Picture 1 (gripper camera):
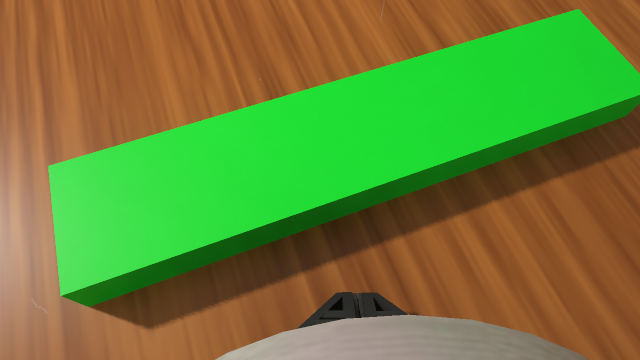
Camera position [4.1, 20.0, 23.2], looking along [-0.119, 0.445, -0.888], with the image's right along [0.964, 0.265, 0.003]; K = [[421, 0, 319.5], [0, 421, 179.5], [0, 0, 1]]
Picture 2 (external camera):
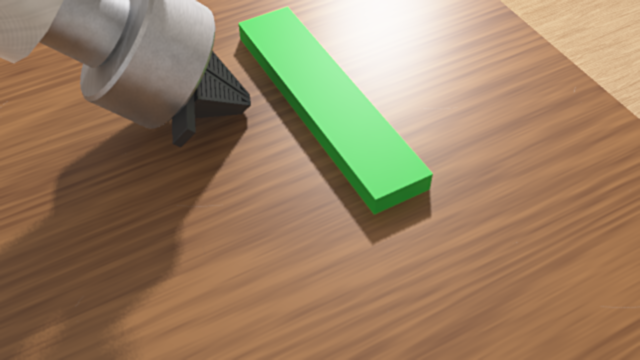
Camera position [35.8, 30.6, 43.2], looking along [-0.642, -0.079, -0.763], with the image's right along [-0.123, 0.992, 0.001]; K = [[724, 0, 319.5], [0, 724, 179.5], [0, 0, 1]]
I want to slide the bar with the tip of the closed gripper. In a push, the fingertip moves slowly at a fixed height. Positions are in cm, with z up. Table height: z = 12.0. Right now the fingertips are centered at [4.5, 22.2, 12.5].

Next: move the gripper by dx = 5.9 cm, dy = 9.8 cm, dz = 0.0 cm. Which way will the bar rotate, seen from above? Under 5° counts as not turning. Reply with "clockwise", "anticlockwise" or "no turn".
anticlockwise

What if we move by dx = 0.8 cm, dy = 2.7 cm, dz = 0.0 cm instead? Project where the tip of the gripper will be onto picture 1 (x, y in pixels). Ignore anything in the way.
[408, 218]
